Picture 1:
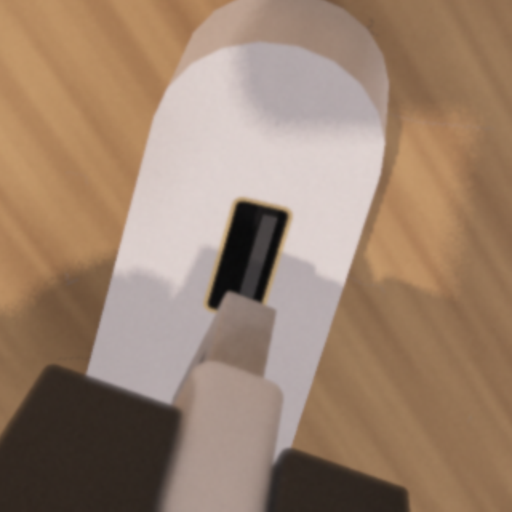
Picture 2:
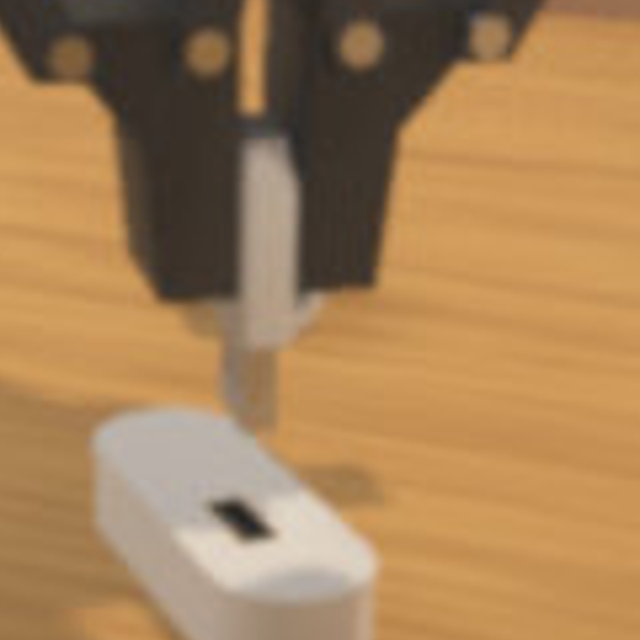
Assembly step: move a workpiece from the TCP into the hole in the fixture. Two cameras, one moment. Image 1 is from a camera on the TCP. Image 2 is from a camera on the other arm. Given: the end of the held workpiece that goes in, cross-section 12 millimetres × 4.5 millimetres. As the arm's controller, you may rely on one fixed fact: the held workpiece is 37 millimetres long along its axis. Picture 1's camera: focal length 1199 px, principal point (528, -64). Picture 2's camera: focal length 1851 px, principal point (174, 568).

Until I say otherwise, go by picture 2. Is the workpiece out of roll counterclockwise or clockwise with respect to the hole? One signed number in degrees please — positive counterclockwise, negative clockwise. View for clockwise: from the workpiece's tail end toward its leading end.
-9.4
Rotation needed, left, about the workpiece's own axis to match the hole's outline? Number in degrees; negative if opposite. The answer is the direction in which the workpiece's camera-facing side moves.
-9.4
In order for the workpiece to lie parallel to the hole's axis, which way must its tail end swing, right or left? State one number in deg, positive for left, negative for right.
0.0
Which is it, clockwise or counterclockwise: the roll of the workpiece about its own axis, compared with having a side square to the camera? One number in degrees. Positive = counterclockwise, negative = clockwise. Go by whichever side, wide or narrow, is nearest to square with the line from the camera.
15.0
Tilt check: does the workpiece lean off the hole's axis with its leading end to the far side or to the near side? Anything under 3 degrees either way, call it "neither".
neither
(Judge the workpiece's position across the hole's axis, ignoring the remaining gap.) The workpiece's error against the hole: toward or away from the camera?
Toward
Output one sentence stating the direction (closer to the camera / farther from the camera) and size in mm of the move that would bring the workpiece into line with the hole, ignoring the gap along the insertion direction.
Move it 1.0 mm farther from the camera.
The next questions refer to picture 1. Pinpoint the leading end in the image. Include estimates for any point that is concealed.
(224, 353)
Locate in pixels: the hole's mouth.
(247, 260)
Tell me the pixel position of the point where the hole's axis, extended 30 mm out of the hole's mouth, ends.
(190, 492)
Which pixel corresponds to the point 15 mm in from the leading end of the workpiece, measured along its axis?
(192, 485)
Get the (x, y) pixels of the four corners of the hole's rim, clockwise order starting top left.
(237, 198), (290, 211), (257, 319), (205, 307)
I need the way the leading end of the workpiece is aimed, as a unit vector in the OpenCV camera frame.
[-0.08, -0.32, 0.94]
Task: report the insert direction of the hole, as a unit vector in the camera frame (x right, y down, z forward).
[-0.08, -0.32, 0.94]
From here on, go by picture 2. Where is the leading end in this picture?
(247, 415)
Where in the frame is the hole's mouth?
(241, 520)
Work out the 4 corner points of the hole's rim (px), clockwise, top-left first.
(204, 503), (240, 497), (279, 537), (242, 544)
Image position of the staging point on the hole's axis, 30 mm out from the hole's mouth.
(245, 303)
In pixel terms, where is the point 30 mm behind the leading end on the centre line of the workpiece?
(251, 183)
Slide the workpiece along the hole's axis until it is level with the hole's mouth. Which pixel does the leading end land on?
(245, 523)
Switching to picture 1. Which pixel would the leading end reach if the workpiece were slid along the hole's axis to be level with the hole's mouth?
(249, 250)
